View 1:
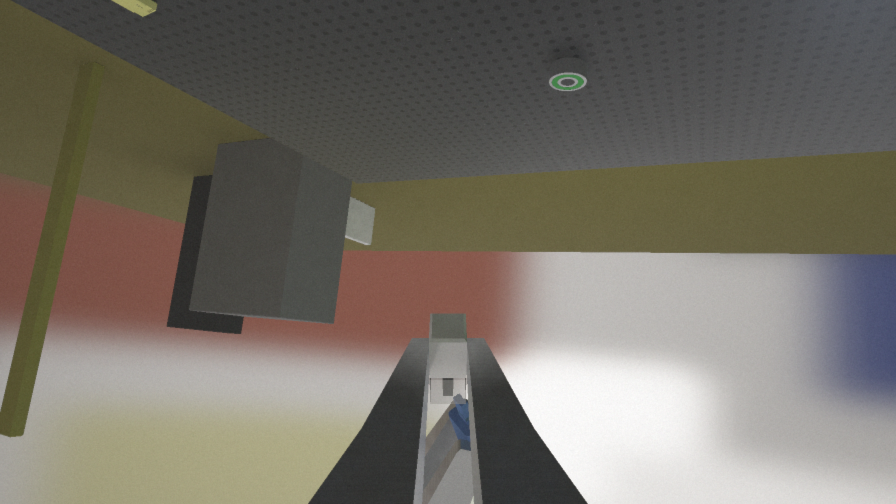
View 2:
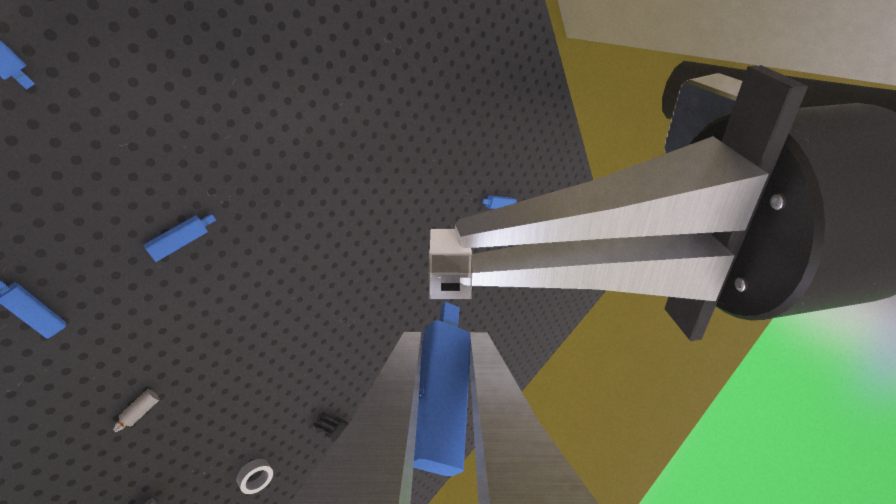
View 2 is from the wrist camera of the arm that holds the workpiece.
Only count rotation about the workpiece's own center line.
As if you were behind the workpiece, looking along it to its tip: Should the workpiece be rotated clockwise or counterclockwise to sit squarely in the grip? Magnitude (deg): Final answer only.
30.7° counterclockwise
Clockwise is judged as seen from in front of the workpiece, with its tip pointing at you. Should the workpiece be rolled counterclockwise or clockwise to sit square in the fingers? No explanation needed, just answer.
Clockwise
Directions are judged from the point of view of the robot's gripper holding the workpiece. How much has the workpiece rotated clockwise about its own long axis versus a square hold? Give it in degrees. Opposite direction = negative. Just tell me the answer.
30.7
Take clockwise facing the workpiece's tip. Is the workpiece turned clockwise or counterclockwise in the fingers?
Counterclockwise
